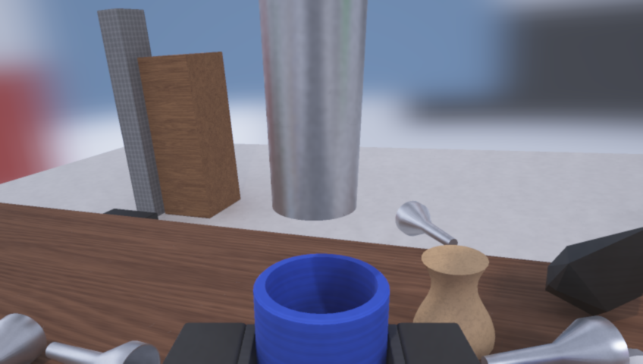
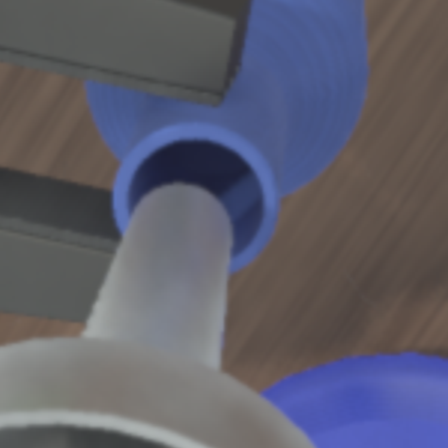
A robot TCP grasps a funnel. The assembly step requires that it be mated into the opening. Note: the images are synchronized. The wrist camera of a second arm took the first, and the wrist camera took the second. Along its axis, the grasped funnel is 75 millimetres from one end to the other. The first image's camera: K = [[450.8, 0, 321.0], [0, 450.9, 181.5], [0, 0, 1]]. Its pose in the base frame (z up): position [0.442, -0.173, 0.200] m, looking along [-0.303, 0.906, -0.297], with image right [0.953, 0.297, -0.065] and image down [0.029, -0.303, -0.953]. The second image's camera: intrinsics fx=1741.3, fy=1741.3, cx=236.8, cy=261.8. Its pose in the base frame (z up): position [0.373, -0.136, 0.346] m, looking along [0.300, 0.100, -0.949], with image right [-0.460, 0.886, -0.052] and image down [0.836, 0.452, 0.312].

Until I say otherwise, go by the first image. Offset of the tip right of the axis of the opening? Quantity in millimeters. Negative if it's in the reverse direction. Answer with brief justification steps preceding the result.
Tip at (314, 205), opening at (321, 282)
Gap along the axis ≈ 10.9 mm
Pushed straight in, it lands at (314, 285)
Its miss has a component of 6.5 px left
Scale that way ≈ 7.77 px/mm
Offset = 6.5 / 7.77 = 0.8 mm
So: -0.8

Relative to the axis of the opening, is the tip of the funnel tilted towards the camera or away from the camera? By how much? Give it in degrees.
0°

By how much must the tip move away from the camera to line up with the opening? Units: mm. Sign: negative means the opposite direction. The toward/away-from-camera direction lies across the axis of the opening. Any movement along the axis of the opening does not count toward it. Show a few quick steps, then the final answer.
The first image: tip at (314, 205), opening at (321, 282)
The second image: tip at (180, 232), opening at (195, 204)
Let g be the gap along the axis, d the offset away from the first image's camera, and s the offset to the right in the first image
s ≈ -0.8 mm
In the first image it looks 9.1 mm out along the axis: 0.87 g + 0.49 d = 9.1
In the second image it looks -0.9 mm across the axis (right is positive): 1.0 d + 0.05 s = -0.9
Solving: g = 10.9 mm, d = -0.9 mm
So: 0.9

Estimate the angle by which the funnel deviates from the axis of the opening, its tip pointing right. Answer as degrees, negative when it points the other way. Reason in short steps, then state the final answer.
Tip at (314, 205)
20 mm back along its center line: (313, 30)
If it were straight, that would be at (313, 30)
The difference has a component of 0.3 px left
At about 9.26 px/mm, that's 0.3 / 9.26 = 0.0 mm
Its back end leans asin(0.0 / 20) = 0° that way
So: 0

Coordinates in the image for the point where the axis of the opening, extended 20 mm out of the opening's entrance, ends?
(321, 129)

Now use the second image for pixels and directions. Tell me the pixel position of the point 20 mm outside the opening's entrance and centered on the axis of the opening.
(179, 276)

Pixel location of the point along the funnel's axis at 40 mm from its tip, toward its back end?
(135, 415)

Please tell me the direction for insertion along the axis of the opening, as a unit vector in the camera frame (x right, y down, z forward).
[0.05, -0.37, 0.93]

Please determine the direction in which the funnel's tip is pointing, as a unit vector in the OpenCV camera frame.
[0.06, -0.37, 0.93]

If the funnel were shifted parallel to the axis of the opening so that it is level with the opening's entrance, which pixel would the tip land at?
(189, 195)
